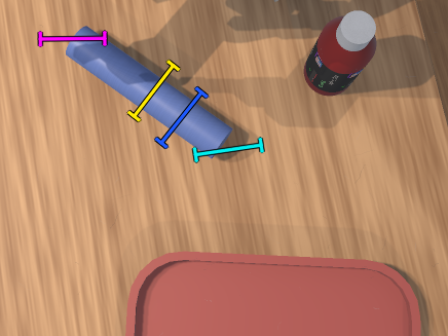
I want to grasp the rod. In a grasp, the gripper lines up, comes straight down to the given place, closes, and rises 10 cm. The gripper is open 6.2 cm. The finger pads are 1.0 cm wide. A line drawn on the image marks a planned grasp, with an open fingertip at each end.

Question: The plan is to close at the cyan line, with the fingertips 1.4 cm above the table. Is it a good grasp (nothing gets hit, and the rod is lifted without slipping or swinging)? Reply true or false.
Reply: false
